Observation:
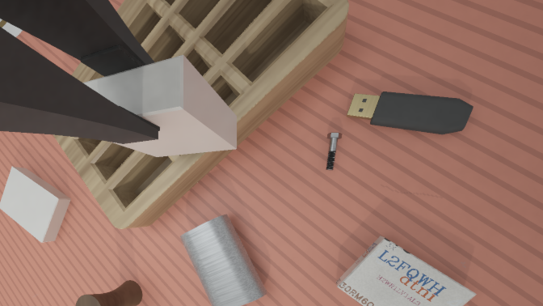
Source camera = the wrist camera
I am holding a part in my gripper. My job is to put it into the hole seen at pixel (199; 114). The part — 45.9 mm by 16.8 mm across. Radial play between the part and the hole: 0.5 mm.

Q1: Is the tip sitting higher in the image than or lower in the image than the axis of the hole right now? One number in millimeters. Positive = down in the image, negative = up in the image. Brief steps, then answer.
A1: Tip at x=194, y=138, hole at x=199, y=114
Gap along the axis ≈ 18.0 mm
Pushed straight in, it lands at x=204, y=144
Its miss has a component of 31.0 px down in the image
Scale that way ≈ 1.66 px/mm
Offset = 31.0 / 1.66 = 18.7 mm
Answer: 18.7

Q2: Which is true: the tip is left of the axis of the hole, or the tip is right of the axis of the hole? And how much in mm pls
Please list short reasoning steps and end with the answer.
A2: Tip at x=194, y=138, hole at x=199, y=114
Gap along the axis ≈ 18.0 mm
Pushed straight in, it lands at x=204, y=144
Its miss has a component of 5.4 px right
Scale that way ≈ 1.61 px/mm
Offset = 5.4 / 1.61 = 3.4 mm
Answer: 3.4 mm right

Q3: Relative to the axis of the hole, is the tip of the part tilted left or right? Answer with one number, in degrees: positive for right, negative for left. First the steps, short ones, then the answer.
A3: Tip at x=194, y=138
50 mm back along its center line: x=151, y=113
If it were straight, that would be at x=151, y=113
The difference has a component of 0.0 px right
At about 2.19 px/mm, that's 0.0 / 2.19 = 0.0 mm
Its back end leans asin(0.0 / 50) = 0° that way
Answer: 0

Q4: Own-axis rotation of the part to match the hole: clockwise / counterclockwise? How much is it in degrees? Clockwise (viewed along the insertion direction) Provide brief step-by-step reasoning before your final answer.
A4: Across its tip, its midline runs from x=194, y=152 to x=194, y=124
Matched to the hole, that would run from x=202, y=148 to x=186, y=128
So it's rolled about 40° clockwise
Answer: 40 degrees counterclockwise
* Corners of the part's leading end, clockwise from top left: x=158, y=129, x=235, y=118, x=235, y=147, x=158, y=155
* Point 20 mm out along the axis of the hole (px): x=187, y=104
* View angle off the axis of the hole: 26 degrees
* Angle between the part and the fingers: 0 degrees
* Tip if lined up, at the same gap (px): x=188, y=105
